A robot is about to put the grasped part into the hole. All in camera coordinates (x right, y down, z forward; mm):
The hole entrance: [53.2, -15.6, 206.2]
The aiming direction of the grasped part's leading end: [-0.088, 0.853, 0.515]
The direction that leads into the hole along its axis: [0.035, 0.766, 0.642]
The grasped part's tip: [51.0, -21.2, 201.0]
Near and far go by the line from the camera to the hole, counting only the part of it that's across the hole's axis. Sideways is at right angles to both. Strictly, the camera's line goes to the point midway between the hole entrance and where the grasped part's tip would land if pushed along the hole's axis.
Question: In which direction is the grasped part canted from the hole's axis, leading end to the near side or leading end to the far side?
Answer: near side

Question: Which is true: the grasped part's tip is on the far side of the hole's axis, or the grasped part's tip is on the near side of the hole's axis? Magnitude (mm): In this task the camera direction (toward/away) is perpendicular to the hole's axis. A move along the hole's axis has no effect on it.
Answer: near side, 1.0 mm

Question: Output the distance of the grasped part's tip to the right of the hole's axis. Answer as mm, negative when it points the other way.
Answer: -1.8

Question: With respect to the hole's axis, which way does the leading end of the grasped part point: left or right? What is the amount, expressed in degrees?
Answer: left, 4°
